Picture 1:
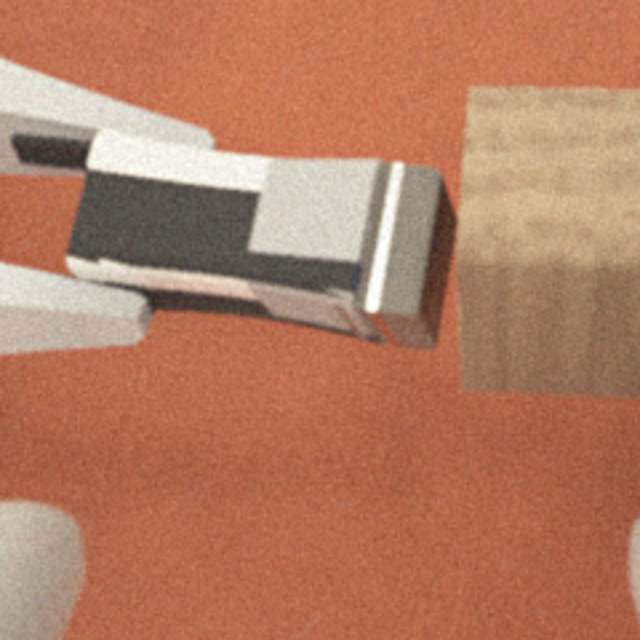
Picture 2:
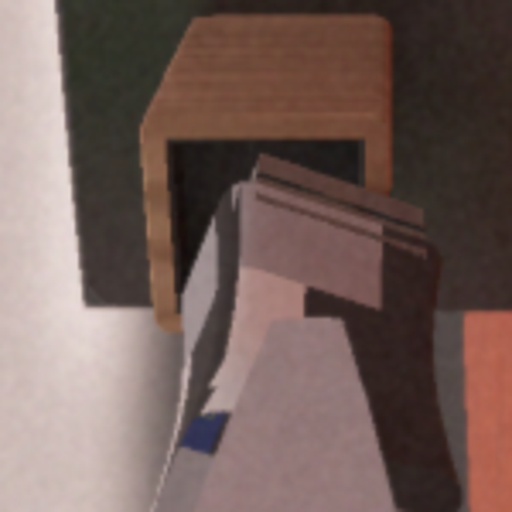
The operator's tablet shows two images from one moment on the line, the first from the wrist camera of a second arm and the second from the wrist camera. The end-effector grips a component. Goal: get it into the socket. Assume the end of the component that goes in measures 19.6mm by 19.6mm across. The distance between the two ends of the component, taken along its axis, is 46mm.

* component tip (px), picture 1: (439, 263)
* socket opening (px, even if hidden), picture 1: (465, 239)
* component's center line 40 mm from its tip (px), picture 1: (159, 229)
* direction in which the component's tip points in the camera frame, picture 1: [0.97, 0.12, -0.20]
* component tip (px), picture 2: (311, 244)
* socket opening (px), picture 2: (267, 228)
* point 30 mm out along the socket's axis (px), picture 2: (243, 352)
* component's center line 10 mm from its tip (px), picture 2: (309, 293)
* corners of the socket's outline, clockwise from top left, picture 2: (171, 144), (358, 144), (358, 310), (182, 308)
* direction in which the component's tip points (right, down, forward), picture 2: [0.00, -0.68, 0.74]
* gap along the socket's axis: 0.0036 m
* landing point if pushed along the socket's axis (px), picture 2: (313, 231)
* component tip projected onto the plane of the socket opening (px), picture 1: (466, 264)
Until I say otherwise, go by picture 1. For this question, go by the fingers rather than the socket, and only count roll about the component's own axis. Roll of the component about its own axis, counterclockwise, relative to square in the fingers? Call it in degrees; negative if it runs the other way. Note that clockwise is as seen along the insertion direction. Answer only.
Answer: -22
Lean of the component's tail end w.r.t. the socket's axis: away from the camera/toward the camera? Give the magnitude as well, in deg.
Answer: away, 6 deg
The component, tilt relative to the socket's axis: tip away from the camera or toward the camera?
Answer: toward
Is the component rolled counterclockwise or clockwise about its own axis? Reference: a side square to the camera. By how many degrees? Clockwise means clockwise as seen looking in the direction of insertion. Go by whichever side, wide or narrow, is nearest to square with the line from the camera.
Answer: counterclockwise, 16 deg
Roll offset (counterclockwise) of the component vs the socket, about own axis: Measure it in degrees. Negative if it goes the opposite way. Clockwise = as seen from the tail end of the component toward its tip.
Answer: -22
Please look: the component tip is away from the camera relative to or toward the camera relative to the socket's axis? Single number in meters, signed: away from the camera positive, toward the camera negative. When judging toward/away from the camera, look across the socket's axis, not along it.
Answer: 0.0045
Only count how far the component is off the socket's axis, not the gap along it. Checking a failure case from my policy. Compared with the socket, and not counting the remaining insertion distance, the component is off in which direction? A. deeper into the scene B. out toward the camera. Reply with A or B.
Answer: A
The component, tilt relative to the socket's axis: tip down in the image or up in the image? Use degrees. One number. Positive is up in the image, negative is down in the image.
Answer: -5
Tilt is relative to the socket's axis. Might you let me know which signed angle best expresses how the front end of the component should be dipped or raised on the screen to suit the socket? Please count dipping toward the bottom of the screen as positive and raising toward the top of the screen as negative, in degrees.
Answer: -5°
